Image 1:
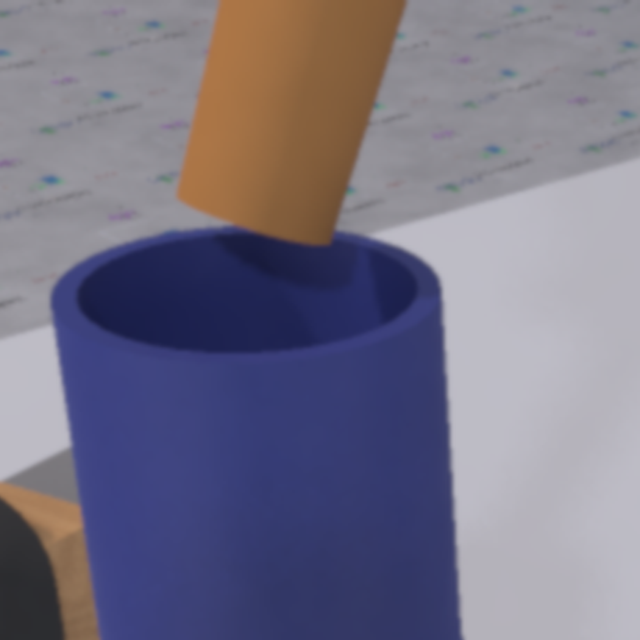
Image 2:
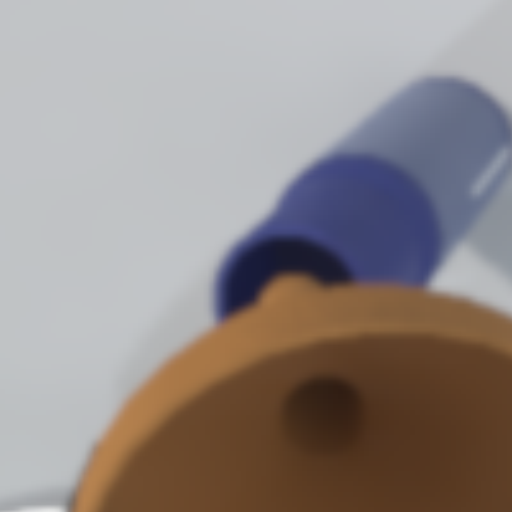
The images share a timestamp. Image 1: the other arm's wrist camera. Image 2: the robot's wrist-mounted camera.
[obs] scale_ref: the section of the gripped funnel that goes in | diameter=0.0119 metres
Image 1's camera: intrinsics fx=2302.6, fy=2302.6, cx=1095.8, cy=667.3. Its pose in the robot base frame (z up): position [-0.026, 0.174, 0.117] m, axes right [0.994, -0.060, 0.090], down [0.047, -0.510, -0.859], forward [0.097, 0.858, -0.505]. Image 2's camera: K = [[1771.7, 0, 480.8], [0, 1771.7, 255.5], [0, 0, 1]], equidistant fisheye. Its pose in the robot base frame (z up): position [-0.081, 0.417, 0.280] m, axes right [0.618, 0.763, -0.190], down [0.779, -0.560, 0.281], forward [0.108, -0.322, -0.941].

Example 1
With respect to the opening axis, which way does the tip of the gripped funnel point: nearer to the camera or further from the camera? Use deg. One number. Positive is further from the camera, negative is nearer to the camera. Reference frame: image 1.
-11

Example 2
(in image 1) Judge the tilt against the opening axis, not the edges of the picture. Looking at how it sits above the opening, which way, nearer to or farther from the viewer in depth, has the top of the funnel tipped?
Away from the viewer

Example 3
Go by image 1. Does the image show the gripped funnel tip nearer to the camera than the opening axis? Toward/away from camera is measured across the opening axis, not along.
No

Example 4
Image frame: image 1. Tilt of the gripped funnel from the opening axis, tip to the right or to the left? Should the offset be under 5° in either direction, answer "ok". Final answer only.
Left

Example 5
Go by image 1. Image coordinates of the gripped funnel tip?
(254, 219)

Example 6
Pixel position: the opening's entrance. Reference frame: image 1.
(250, 289)

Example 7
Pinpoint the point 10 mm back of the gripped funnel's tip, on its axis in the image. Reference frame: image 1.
(295, 65)

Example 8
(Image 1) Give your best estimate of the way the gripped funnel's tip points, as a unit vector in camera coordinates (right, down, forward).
[-0.34, 0.92, 0.21]

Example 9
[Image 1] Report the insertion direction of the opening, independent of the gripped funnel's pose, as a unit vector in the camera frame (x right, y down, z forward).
[-0.09, 0.86, 0.50]

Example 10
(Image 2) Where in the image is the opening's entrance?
(292, 306)

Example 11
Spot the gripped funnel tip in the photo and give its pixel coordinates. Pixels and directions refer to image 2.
(294, 309)

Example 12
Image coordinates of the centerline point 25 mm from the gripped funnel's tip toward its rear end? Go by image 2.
(313, 381)

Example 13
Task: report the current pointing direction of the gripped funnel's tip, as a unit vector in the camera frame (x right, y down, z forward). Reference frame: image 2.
[-0.19, -0.32, 0.93]

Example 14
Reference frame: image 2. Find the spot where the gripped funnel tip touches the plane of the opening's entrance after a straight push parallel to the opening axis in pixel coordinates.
(302, 299)

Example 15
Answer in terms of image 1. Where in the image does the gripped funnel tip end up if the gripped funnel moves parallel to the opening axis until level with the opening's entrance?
(260, 278)

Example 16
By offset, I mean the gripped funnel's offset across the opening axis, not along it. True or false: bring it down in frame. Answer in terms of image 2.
True

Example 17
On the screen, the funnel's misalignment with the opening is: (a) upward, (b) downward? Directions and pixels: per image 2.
(a) upward

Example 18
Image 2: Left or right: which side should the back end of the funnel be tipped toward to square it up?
Left
